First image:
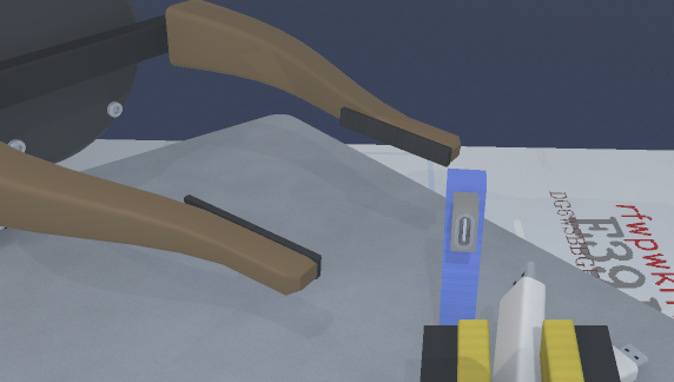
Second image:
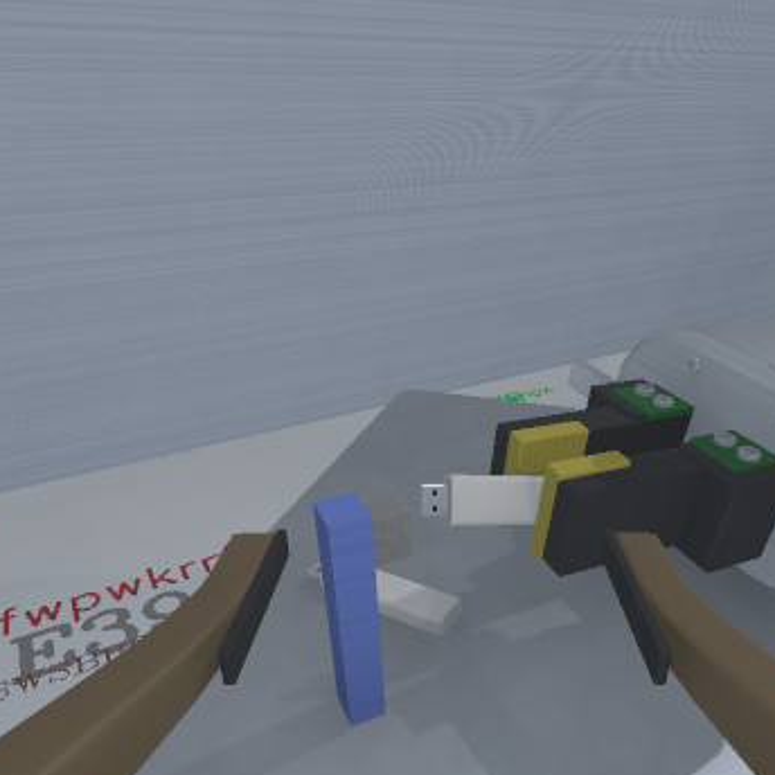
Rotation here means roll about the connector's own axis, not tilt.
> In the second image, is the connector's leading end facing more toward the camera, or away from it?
Toward
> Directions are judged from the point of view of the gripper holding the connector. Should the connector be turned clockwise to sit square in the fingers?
No
